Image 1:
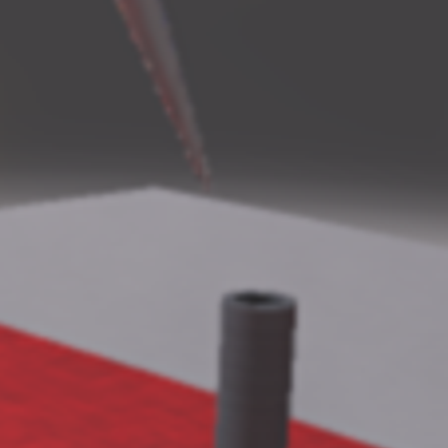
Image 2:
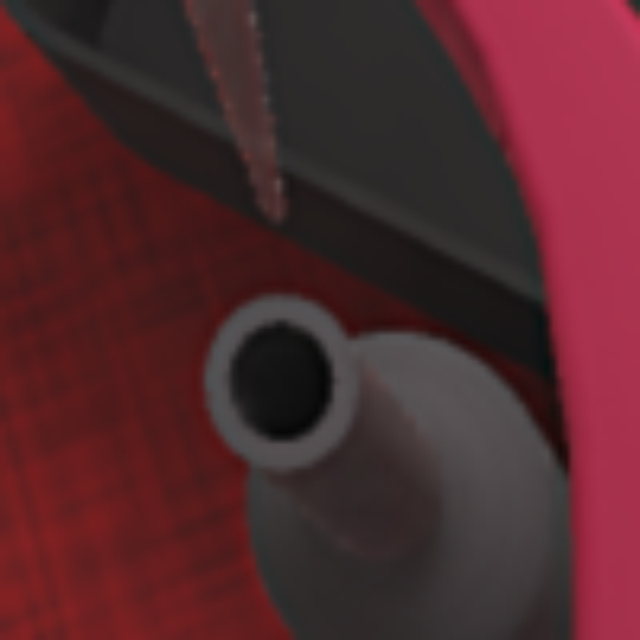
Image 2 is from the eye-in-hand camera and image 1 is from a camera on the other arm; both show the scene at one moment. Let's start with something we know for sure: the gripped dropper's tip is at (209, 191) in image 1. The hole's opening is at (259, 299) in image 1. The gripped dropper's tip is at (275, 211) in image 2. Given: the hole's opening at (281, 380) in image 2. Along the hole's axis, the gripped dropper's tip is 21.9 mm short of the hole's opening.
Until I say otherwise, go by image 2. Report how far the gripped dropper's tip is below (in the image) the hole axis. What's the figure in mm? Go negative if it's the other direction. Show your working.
Leading end at (275, 211), hole at (281, 380)
Gap along the axis ≈ 21.9 mm
Pushed straight in, it lands at (320, 270)
Its miss has a component of 106.6 px up in the image
Scale that way ≈ 10.7 px/mm
Offset = 106.6 / 10.7 = 10.0 mm
Answer: -10.0
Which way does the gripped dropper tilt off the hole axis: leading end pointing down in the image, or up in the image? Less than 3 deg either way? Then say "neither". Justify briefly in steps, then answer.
Leading end at (275, 211)
20 mm back along its center line: (237, 69)
If it were straight, that would be at (227, 149)
The difference has a component of 84.5 px up in the image
At about 11.27 px/mm, that's 84.5 / 11.27 = 7.5 mm
Its back end leans asin(7.5 / 20) = 22° that way, so its leading end points down in the image
Answer: Down
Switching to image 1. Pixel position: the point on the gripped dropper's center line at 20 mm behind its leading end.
(176, 100)
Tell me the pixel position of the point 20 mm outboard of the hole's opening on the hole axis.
(264, 202)
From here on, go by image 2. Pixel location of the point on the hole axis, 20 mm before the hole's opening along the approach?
(236, 333)
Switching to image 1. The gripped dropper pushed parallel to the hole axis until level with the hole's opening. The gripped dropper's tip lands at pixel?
(205, 297)
